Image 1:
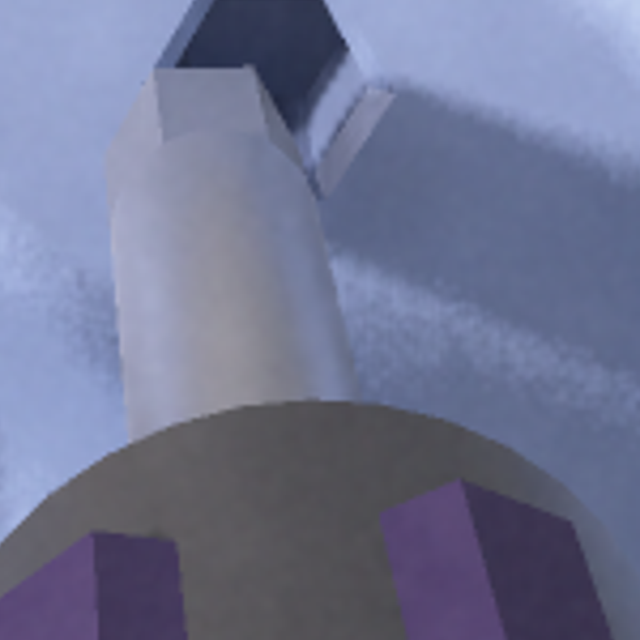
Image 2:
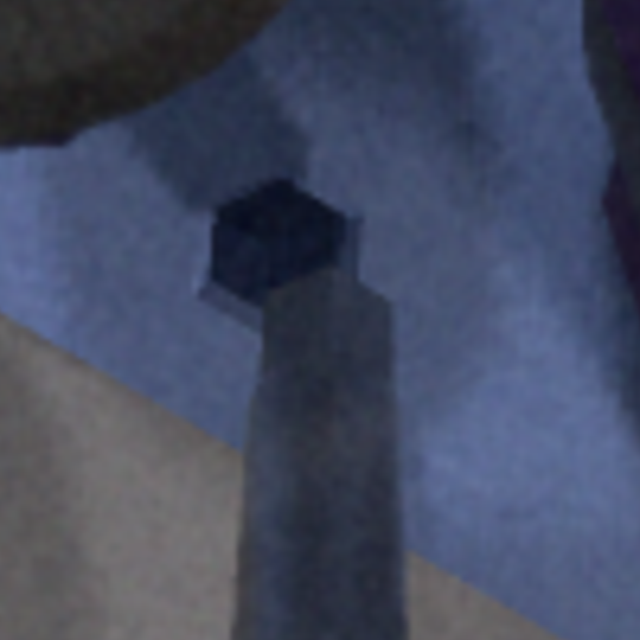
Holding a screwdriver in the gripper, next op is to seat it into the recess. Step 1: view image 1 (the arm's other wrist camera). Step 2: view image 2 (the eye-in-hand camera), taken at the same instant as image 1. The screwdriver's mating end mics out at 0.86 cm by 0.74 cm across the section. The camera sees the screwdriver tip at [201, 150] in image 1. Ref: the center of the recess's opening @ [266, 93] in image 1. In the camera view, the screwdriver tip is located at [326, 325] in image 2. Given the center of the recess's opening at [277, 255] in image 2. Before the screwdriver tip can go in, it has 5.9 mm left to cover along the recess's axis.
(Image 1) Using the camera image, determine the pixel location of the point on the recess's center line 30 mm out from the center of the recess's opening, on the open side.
[290, 397]
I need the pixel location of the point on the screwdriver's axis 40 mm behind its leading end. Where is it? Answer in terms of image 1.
[268, 563]
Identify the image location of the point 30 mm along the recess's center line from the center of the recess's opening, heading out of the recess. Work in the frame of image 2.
[299, 539]
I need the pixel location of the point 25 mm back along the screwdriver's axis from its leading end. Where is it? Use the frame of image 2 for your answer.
[320, 585]
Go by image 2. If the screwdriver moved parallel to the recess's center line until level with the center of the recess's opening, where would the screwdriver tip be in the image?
[320, 277]
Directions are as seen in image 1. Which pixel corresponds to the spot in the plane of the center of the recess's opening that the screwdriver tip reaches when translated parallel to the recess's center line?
[200, 98]
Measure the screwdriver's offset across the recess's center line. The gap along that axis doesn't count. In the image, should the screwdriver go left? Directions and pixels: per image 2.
Yes
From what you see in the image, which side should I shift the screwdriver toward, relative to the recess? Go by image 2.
The left
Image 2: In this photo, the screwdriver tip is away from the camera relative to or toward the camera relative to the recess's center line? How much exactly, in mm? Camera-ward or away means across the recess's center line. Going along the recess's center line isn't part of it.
away, 2 mm
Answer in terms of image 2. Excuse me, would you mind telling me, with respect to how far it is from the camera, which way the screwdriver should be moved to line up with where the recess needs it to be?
Nearer the camera
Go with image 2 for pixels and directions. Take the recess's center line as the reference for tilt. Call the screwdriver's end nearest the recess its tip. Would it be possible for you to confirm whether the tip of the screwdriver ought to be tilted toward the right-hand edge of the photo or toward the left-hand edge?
It ought to be tilted toward the left-hand edge.
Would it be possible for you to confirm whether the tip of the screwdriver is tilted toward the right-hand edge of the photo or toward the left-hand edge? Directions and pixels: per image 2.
It is tilted toward the right-hand edge.
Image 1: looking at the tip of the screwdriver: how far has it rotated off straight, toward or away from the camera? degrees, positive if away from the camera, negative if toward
+2.8°
